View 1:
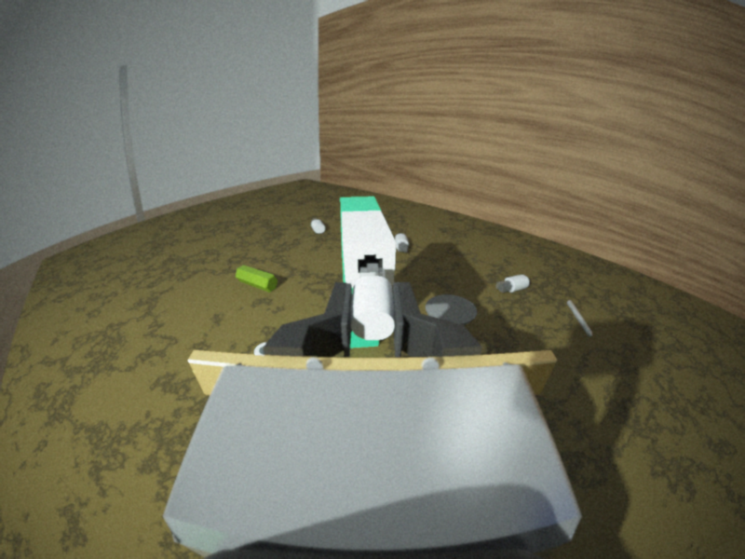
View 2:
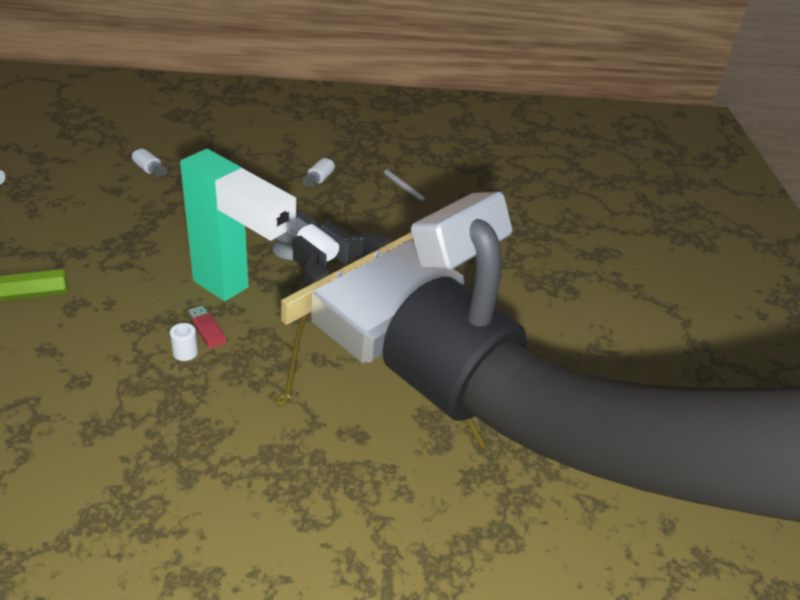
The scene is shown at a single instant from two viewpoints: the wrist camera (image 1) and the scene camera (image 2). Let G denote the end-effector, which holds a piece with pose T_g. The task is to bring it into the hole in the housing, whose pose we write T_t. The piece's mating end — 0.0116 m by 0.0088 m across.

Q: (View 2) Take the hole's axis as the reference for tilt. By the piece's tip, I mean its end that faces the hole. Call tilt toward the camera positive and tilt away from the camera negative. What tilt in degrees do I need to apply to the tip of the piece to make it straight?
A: +3°
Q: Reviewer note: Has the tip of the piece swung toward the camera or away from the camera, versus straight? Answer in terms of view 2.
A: The tip has swung 3° away from the camera.
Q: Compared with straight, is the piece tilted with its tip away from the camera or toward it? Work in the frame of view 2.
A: It's tilted with its tip away from the camera.
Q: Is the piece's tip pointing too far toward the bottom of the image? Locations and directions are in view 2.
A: No
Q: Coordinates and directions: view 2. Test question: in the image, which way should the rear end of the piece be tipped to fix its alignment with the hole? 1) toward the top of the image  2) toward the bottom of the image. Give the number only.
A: 1
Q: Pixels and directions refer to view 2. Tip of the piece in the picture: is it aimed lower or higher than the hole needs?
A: higher
